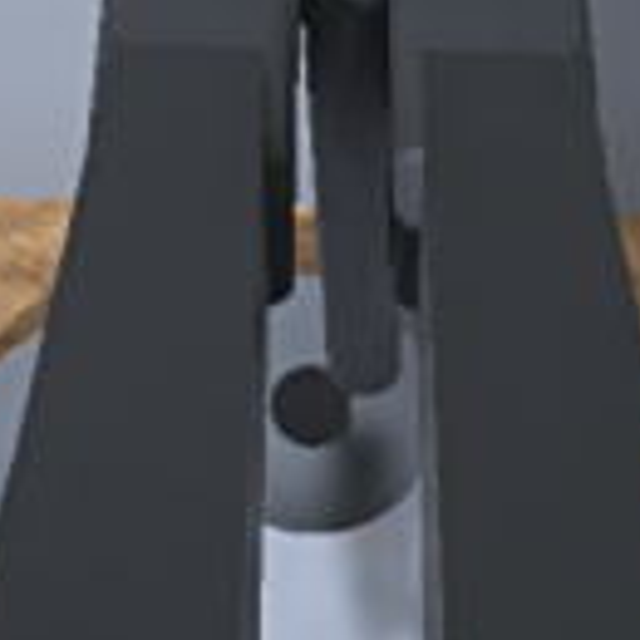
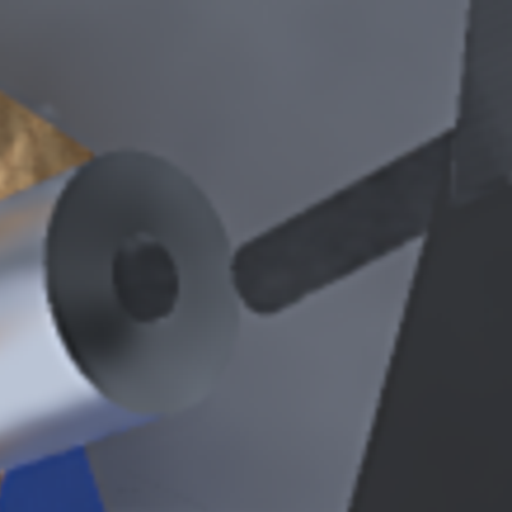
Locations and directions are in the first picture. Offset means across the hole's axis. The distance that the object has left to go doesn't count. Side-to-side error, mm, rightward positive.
3.4 mm
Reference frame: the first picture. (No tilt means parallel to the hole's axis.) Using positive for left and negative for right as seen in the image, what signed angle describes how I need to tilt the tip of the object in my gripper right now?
2°
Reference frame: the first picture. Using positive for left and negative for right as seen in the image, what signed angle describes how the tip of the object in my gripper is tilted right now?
-2°
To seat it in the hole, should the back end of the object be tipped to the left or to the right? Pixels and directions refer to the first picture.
right
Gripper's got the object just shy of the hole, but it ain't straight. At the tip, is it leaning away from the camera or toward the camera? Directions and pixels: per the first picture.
Toward
